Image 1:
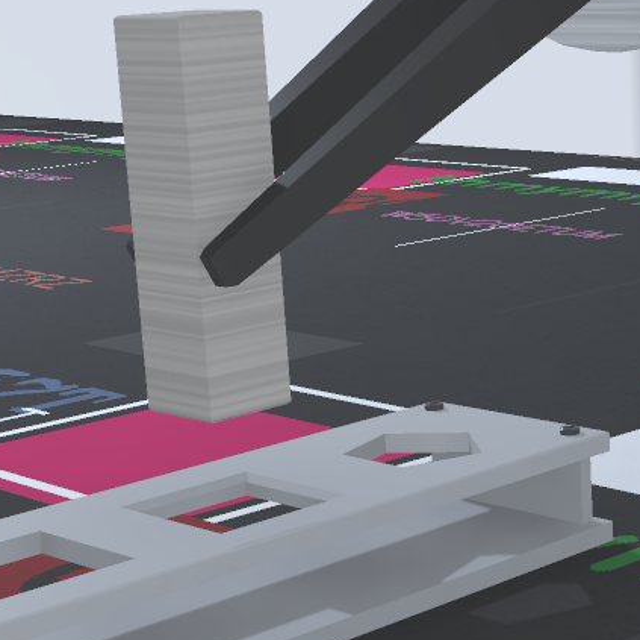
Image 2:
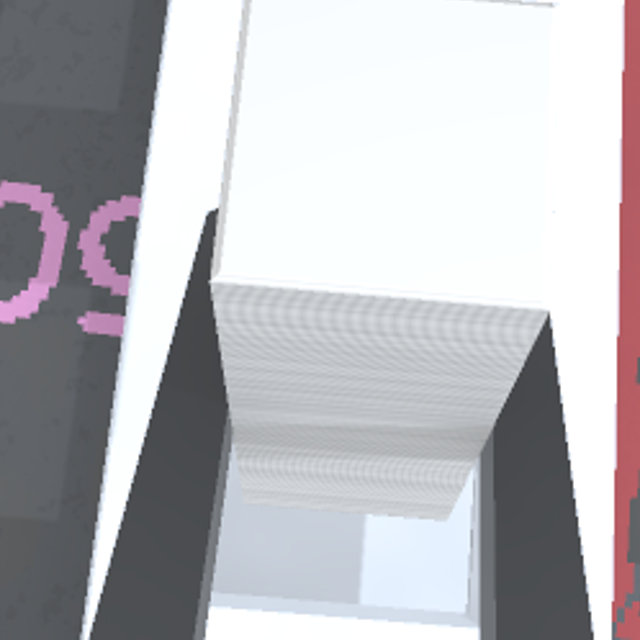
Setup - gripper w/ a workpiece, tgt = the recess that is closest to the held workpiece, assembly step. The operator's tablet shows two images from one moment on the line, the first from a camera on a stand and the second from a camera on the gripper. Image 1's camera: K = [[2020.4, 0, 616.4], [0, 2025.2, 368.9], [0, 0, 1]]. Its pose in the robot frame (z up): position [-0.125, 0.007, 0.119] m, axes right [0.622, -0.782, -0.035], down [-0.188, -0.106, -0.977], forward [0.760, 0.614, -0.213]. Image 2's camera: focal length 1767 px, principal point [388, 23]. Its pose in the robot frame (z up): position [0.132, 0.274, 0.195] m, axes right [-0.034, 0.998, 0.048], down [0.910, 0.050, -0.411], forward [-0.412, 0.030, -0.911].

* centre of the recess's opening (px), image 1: [234, 501]
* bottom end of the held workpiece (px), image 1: [220, 407]
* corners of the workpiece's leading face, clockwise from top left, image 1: [152, 411], [227, 392], [287, 403], [212, 423]
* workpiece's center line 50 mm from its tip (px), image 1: [196, 120]
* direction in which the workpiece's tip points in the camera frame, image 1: [0.04, 0.98, 0.22]
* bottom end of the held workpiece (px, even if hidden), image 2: [353, 411]
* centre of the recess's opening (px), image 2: [346, 463]
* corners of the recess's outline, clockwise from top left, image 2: [229, 323], [483, 345], [470, 611], [199, 589]
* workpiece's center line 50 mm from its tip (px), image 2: [378, 238]
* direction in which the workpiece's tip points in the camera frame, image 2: [-0.05, 0.42, 0.91]
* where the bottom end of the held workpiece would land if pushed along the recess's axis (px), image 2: [348, 449]
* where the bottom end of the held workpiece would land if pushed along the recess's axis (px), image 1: [227, 502]
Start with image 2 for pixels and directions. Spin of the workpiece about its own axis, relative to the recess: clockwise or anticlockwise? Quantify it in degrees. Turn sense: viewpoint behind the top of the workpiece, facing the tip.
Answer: 0°
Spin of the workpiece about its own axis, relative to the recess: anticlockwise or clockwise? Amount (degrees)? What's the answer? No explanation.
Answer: 0°
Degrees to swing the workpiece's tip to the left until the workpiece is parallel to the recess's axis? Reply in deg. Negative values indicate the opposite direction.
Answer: 0
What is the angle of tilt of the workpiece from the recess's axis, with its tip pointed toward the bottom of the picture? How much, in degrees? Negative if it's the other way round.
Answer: 0
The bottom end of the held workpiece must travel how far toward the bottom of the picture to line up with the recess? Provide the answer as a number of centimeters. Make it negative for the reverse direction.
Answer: 0.1
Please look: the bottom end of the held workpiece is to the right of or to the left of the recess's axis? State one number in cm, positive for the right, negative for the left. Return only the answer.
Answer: 0.0
